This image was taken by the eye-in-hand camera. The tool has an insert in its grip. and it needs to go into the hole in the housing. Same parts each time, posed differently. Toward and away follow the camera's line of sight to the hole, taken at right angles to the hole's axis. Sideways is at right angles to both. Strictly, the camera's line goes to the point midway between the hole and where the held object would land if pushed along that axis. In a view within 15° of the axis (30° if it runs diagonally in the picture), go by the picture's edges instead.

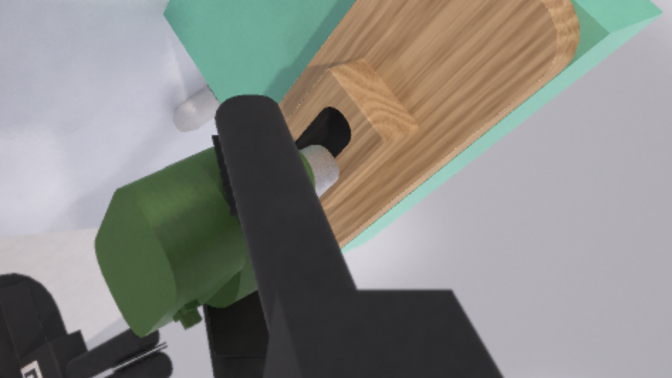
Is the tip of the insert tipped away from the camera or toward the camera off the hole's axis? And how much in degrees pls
4 degrees toward
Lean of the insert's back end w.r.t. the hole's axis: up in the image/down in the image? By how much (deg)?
3 degrees down
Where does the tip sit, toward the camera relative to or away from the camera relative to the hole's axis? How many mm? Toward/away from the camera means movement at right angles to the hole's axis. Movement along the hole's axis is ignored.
2 mm toward
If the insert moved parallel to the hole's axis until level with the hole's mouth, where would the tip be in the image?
(333, 169)

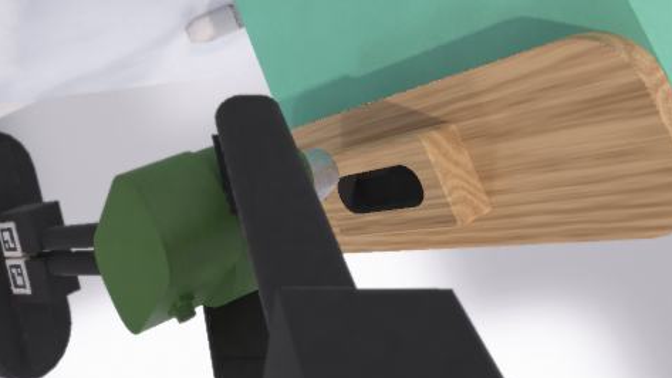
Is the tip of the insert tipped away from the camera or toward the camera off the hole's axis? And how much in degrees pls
4 degrees toward
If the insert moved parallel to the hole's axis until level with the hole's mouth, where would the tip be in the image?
(365, 163)

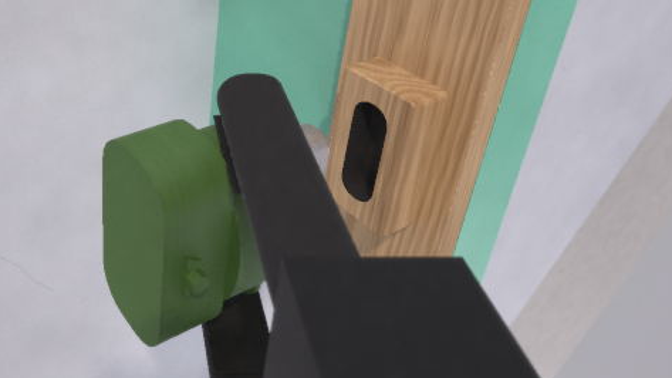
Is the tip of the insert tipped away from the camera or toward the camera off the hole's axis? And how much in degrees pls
0 degrees
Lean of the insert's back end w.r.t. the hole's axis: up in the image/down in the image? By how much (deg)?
0 degrees
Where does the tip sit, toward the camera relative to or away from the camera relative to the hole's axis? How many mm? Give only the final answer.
0 mm
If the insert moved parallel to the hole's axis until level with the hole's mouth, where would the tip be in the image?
(363, 152)

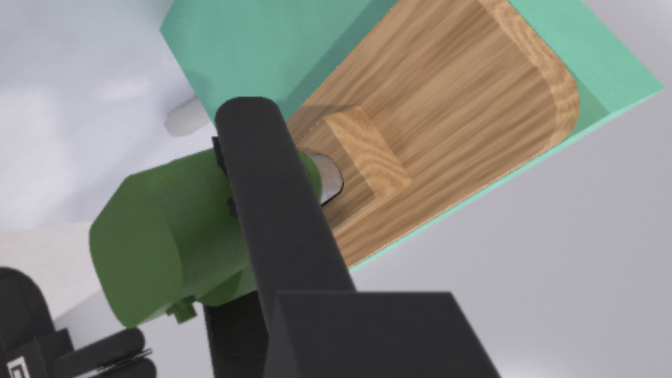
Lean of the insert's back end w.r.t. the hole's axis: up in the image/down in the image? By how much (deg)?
1 degree up
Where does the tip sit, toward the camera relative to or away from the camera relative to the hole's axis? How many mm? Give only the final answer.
4 mm toward
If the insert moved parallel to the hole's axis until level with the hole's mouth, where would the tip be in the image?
(317, 185)

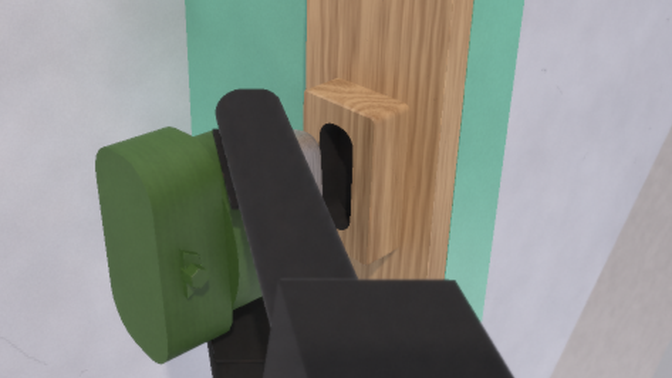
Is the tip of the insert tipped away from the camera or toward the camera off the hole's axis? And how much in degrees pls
0 degrees
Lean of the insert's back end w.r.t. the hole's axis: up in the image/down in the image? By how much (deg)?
2 degrees up
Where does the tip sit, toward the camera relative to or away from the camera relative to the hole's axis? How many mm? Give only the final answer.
2 mm away
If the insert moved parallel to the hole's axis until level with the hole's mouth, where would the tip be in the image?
(327, 174)

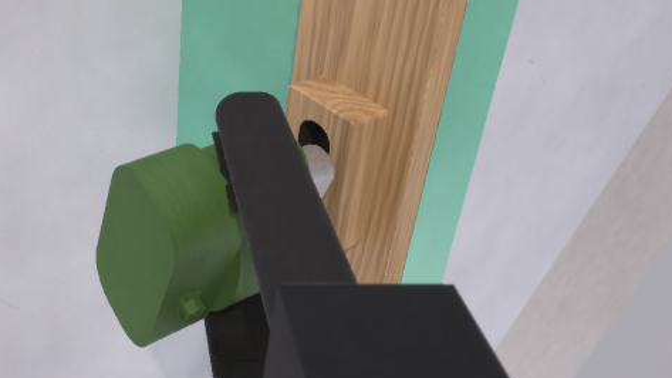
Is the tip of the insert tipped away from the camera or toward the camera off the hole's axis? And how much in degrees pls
0 degrees
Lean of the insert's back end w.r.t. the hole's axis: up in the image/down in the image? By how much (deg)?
0 degrees
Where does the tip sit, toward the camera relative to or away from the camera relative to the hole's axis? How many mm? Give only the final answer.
3 mm toward
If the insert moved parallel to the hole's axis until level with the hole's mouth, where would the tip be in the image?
(323, 181)

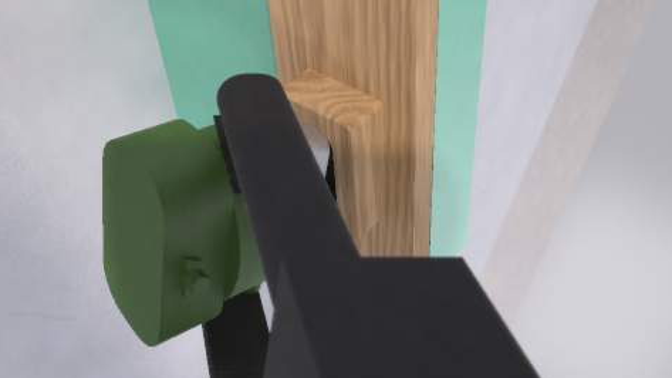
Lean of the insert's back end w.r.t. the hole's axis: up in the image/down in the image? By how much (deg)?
15 degrees up
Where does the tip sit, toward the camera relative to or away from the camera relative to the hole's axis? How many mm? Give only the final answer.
4 mm toward
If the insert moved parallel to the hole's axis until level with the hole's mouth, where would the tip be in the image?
(322, 162)
